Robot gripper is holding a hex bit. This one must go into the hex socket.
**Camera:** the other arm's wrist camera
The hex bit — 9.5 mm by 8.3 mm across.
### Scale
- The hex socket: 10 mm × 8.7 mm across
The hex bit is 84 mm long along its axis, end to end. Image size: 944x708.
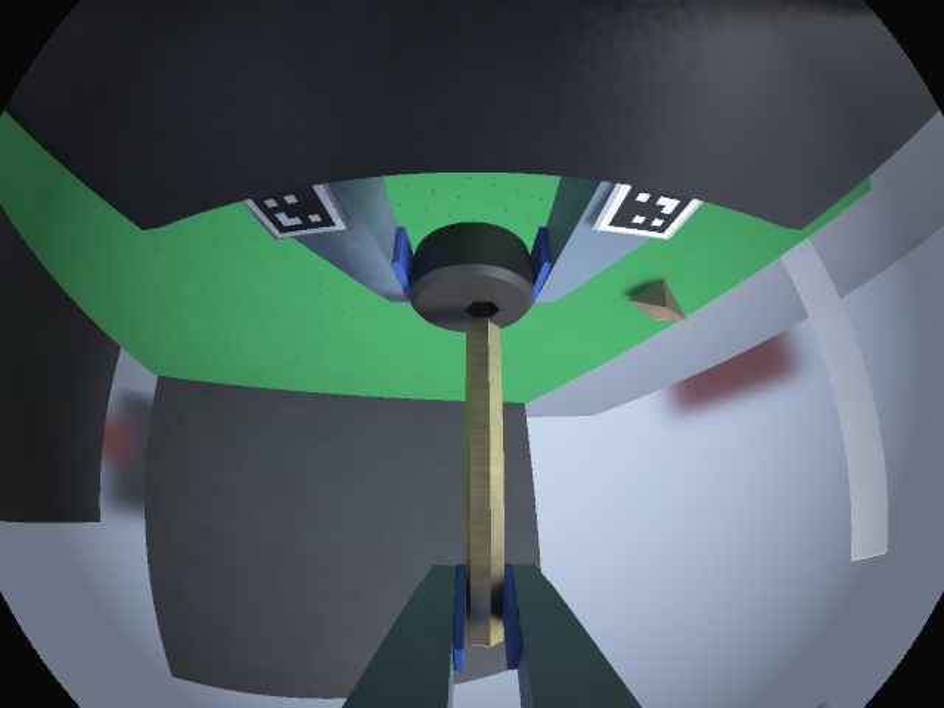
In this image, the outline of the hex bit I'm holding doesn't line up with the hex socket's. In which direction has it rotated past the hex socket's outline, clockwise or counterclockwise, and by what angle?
Counterclockwise, 14°.
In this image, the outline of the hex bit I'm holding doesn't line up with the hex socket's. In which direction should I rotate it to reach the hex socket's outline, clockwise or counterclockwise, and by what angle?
Clockwise, 14°.
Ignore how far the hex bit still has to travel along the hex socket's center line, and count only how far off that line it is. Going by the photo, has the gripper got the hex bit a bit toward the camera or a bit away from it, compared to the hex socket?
A bit away from the camera, 2 mm.
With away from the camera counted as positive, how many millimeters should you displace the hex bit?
-2 mm
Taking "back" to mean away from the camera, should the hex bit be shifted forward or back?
forward
